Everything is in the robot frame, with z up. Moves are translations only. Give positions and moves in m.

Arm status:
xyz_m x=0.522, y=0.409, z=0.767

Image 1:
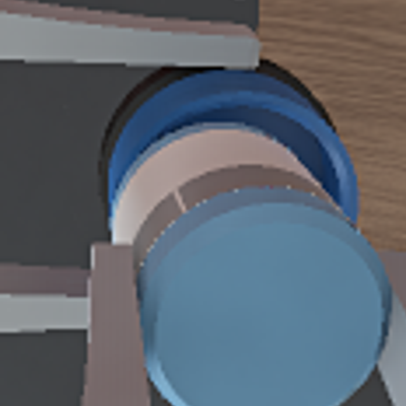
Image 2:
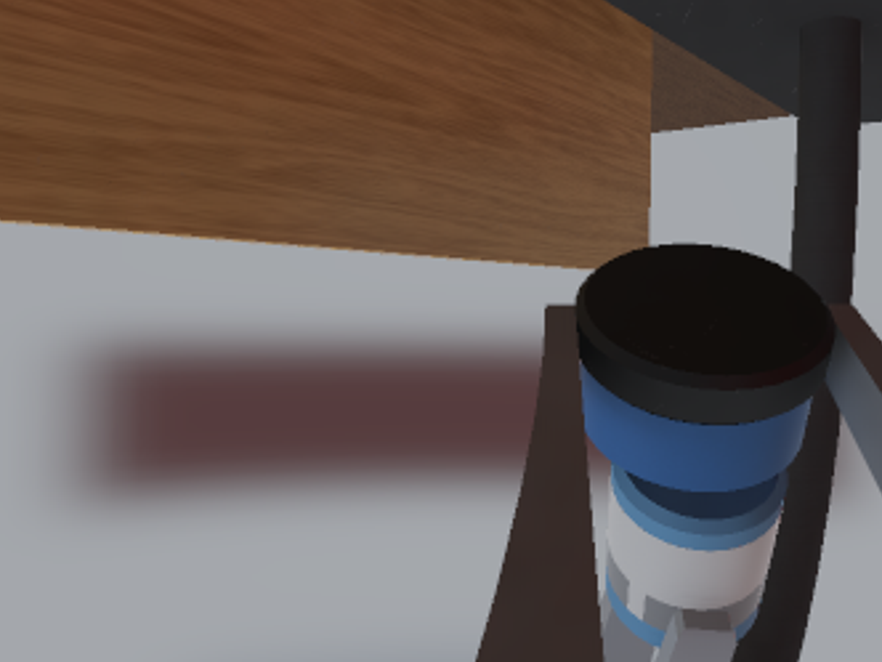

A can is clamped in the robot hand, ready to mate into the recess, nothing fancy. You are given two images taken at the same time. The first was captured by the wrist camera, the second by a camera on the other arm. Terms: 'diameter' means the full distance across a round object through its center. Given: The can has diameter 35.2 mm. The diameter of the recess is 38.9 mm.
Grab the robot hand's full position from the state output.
x=0.522, y=0.409, z=0.767
